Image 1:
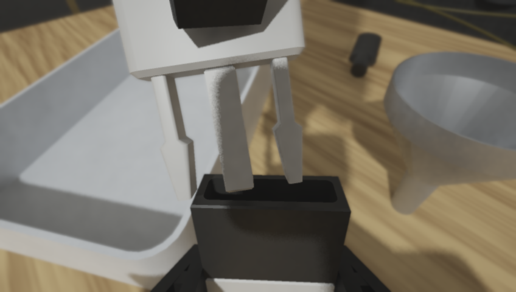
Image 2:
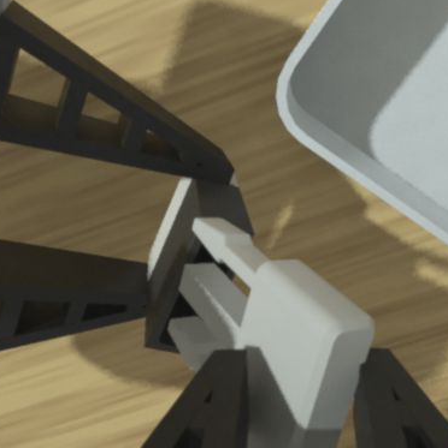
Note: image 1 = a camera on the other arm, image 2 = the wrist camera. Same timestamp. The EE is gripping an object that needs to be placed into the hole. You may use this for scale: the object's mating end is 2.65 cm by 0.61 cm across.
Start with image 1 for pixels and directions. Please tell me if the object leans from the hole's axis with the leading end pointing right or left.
Right
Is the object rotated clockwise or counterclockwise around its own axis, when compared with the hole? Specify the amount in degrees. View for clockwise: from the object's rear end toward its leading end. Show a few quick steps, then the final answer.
Across its leading end, its midline runs from (181, 195) to (299, 177)
Matched to the hole, that would run from (183, 192) to (300, 179)
So it's rolled about 7° counterclockwise
=> Counterclockwise, 7°
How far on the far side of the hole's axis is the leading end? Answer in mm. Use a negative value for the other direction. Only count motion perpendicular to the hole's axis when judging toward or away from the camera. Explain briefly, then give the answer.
Image 1: leading end at (240, 186), hole at (269, 189)
Image 2: leading end at (195, 275), hole at (198, 292)
Let g be the gap along the axis, d the offset away from image 1's camera, and s the offset to the right in image 1
s ≈ -6.0 mm
In image 1 it looks 0.6 mm out along the axis: 0.77 g + 0.63 d + 0.04 s = 0.6
In image 2 it looks -0.2 mm across the axis (right is positive): 0.93 d - 0.36 s = -0.2
Solving: g = 3.2 mm, d = -2.5 mm
=> -2.5
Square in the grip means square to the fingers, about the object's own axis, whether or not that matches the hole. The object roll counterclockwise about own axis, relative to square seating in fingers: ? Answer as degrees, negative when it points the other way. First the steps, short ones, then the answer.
Across its leading end, its midline runs from (181, 195) to (299, 177)
Square in the fingers, that would run from (179, 202) to (293, 172)
So it's rolled about 19° clockwise
=> -19
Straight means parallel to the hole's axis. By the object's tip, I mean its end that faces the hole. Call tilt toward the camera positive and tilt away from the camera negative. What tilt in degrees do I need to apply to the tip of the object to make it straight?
-20°
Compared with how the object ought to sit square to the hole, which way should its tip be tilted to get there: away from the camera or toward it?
Away from the camera
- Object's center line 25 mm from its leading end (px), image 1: (218, 56)
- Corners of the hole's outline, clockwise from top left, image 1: (209, 177), (331, 180), (338, 202), (201, 199)
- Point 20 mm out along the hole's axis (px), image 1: (269, 100)
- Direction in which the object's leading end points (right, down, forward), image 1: [0.15, 0.97, 0.18]
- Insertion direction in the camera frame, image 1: [0.02, 0.86, 0.50]
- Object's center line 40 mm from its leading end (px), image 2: (321, 420)
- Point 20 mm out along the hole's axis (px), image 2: (206, 364)
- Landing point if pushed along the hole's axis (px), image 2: (194, 266)
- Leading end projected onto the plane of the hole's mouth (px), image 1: (241, 198)
